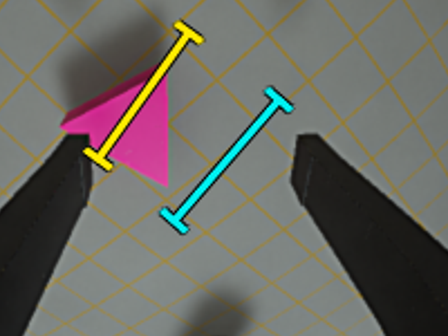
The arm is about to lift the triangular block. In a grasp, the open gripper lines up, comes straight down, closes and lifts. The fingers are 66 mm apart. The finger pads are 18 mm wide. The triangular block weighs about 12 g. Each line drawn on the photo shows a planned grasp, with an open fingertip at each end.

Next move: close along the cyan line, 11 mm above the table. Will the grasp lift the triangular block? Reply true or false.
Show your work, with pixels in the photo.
Open fingertips: (174, 220) and (279, 99)
Way in: clear.
Between the pads: nothing. They close 4 mm to the side of it.
Answer: false
